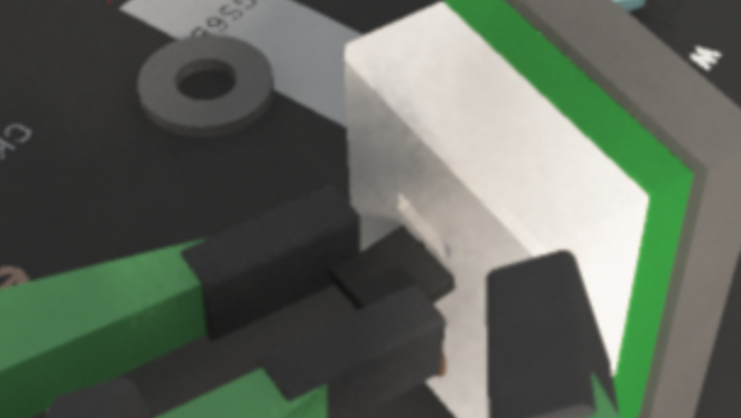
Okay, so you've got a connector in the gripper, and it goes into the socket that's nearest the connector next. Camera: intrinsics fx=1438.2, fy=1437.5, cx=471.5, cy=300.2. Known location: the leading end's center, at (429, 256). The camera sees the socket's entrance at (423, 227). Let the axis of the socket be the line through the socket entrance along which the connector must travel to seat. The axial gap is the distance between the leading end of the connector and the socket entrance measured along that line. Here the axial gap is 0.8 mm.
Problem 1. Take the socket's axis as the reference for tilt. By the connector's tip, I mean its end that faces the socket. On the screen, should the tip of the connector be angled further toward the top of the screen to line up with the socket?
No
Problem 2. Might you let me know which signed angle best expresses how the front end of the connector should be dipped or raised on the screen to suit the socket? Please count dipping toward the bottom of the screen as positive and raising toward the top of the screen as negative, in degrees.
+6°
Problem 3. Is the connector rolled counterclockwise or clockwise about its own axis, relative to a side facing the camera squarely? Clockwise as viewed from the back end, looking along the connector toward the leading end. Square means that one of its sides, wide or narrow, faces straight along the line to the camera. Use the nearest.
counterclockwise
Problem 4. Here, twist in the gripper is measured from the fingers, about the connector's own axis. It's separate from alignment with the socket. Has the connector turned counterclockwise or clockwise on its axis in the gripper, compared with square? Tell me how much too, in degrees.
0°
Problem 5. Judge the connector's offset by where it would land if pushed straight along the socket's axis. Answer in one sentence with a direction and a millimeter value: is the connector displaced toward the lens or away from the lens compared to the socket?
It is displaced 2.2 mm away from the lens.
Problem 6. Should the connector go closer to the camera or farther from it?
Closer
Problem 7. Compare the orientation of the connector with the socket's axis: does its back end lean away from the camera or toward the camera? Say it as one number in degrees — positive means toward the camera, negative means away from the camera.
-3
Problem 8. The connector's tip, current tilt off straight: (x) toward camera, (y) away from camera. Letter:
x
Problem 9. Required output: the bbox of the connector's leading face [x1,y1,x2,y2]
[402, 223, 456, 289]
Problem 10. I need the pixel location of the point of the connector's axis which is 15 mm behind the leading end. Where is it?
(368, 296)
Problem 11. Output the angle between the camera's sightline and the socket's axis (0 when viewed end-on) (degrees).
68°
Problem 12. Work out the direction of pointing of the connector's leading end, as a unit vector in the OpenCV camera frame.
[0.78, -0.54, 0.33]
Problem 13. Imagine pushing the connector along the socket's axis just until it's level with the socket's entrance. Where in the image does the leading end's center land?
(432, 254)
